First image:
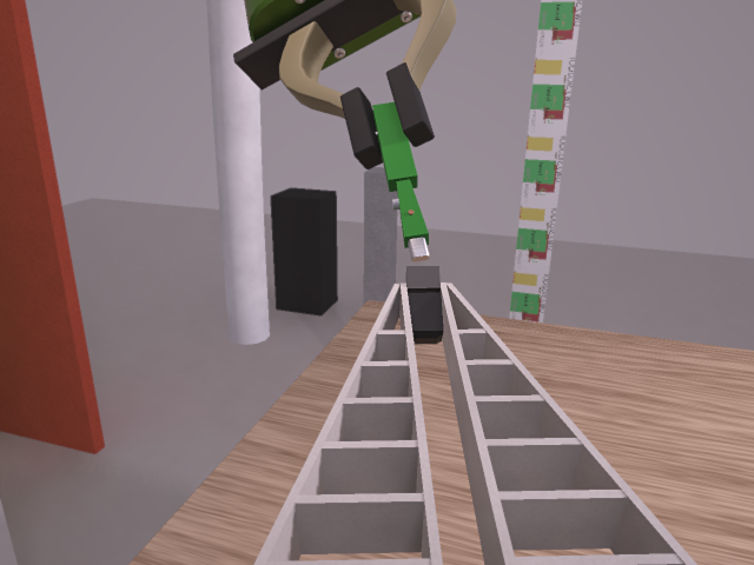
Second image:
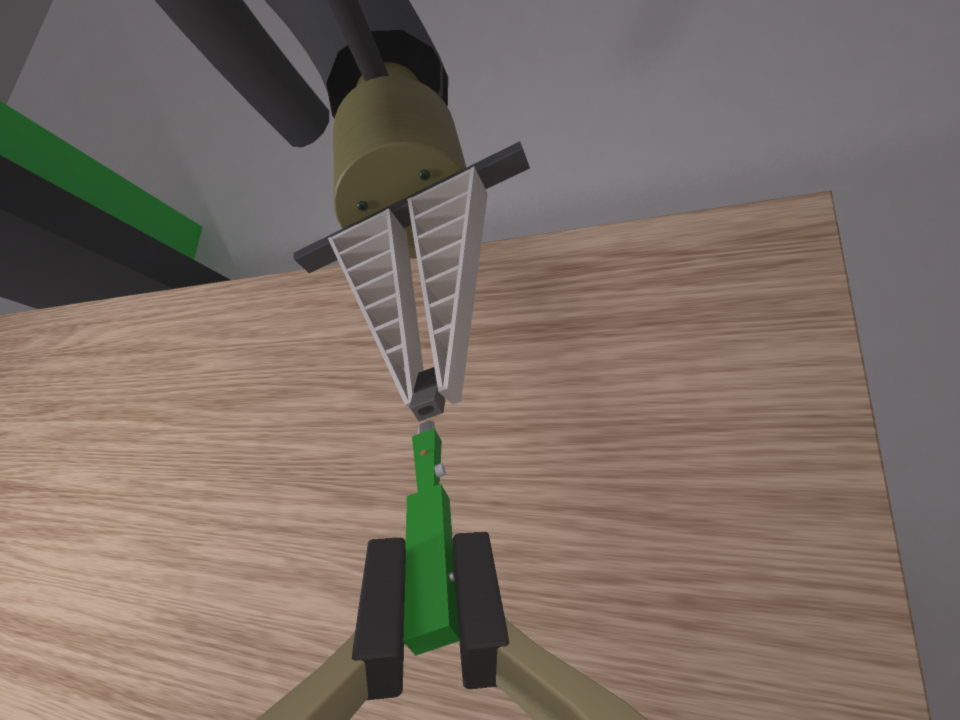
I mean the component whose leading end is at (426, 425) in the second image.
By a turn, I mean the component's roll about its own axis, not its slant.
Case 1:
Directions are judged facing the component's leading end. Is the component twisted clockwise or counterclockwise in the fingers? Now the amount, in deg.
Clockwise, 22.7 degrees
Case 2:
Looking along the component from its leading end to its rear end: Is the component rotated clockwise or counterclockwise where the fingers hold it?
Clockwise
